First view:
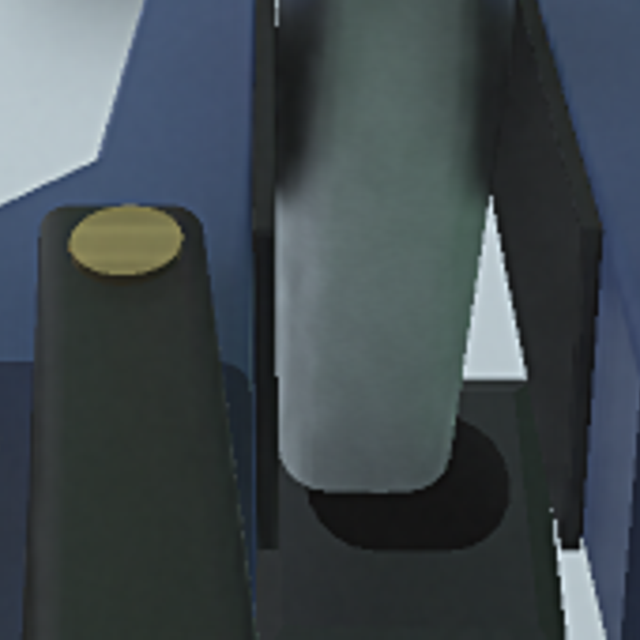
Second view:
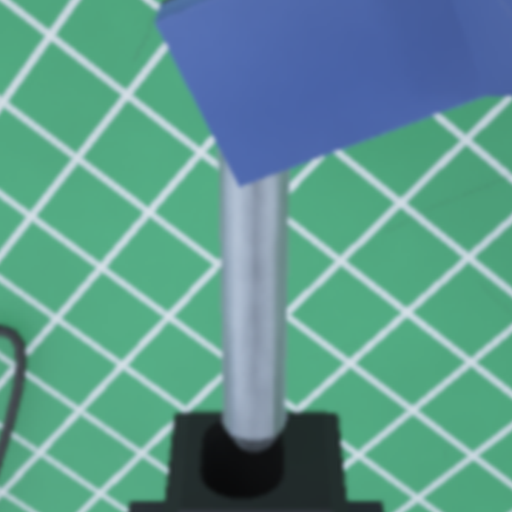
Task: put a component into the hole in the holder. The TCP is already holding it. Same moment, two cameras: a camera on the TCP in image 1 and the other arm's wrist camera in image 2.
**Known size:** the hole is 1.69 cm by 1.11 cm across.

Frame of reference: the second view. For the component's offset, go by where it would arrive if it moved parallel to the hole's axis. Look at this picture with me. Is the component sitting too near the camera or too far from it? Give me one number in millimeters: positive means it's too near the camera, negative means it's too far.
+4 mm
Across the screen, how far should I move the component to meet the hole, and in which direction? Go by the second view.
2 mm to the left
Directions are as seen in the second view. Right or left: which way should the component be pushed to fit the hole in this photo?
It should be pushed to the left.
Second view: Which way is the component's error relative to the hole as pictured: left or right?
Right
